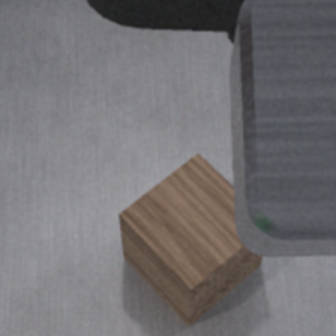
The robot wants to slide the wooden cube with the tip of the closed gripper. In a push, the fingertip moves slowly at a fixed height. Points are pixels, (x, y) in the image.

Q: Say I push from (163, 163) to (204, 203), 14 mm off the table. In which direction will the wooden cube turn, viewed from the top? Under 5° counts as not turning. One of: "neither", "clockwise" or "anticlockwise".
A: clockwise
